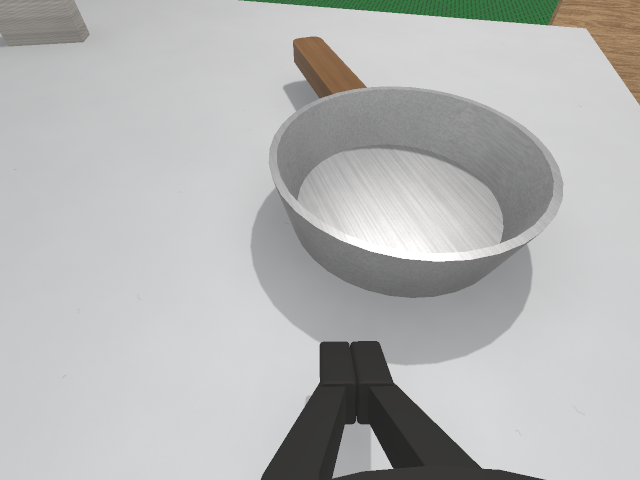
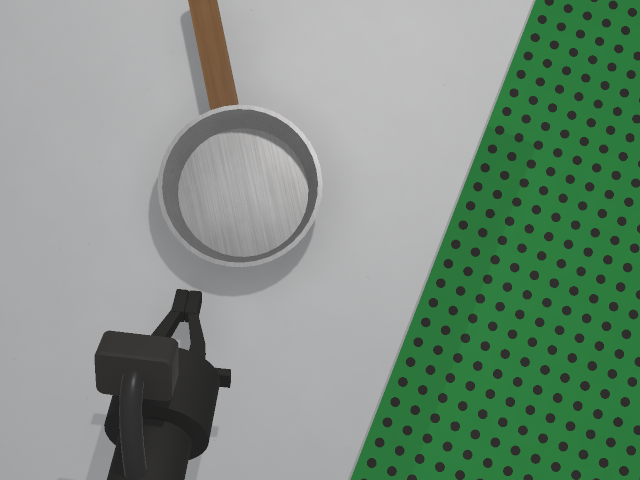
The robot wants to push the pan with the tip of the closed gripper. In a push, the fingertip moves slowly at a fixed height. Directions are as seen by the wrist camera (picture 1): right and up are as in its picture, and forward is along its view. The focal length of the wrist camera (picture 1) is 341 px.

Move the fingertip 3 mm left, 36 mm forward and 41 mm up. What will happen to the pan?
It slides, and turns clockwise by about 10° (seen from above).

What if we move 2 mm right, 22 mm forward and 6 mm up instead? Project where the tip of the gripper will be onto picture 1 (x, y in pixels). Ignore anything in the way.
(350, 324)

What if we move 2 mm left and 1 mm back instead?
(342, 360)
